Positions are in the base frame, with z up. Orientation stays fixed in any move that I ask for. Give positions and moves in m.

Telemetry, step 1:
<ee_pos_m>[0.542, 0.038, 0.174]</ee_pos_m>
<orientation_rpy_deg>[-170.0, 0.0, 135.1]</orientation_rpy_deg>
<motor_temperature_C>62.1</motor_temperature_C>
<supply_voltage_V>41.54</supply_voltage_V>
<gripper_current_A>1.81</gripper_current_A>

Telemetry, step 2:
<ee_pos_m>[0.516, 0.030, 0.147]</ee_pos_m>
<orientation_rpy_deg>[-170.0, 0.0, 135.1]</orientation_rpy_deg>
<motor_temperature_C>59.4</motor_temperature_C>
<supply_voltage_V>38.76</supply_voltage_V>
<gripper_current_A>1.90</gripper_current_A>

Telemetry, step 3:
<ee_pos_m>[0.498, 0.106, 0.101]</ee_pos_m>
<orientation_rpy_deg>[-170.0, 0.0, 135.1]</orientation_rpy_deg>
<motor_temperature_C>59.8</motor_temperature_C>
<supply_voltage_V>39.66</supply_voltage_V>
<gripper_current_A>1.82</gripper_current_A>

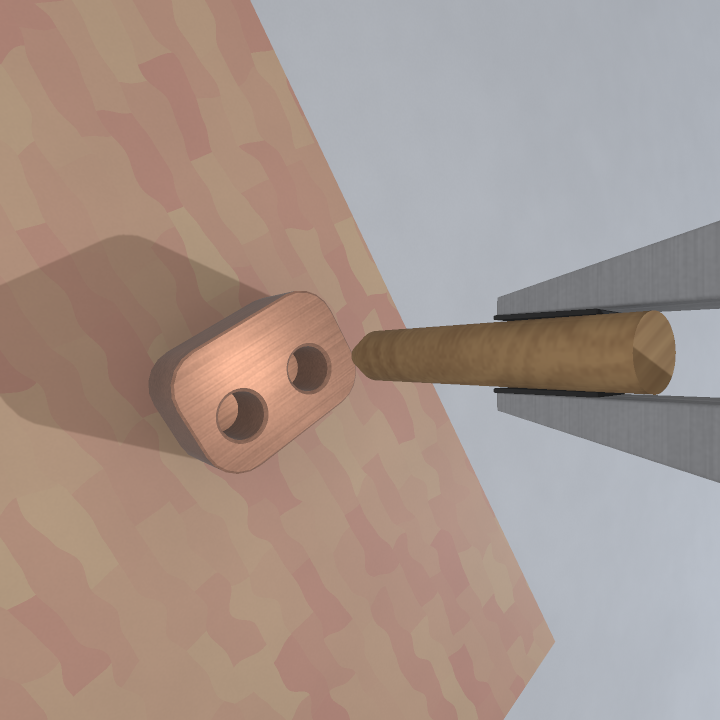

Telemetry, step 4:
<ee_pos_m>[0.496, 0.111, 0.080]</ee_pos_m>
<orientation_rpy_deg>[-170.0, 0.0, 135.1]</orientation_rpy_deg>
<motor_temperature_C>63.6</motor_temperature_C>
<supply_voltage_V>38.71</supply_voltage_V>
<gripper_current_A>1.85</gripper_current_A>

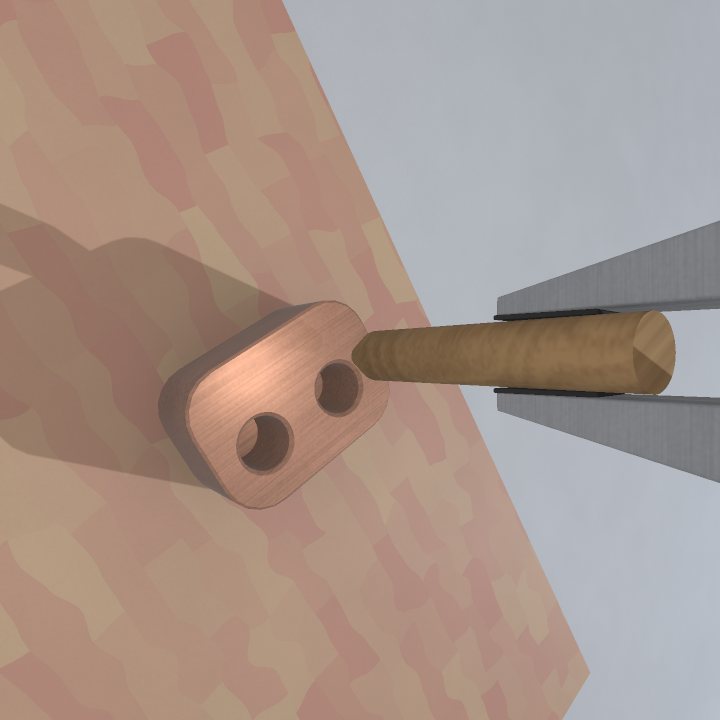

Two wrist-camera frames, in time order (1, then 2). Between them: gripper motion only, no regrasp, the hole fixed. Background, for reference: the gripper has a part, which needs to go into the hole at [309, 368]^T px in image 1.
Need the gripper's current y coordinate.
0.111 m
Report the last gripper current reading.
1.85 A
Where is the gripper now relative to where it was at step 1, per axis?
[-0.046, 0.073, -0.094]
